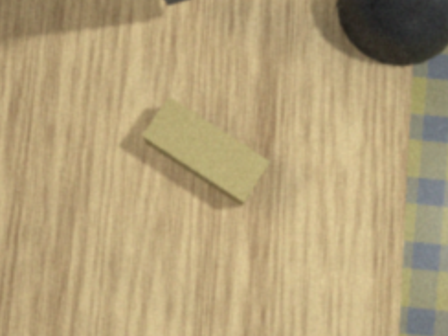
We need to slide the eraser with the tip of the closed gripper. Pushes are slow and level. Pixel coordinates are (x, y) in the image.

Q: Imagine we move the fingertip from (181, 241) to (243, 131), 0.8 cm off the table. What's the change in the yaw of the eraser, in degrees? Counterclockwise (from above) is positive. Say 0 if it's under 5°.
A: 60
